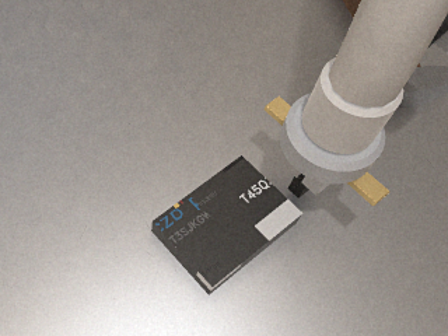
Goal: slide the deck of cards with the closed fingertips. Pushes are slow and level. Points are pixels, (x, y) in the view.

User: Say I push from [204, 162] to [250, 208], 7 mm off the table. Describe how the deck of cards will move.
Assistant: It slides, and turns clockwise by about 30° (seen from above).
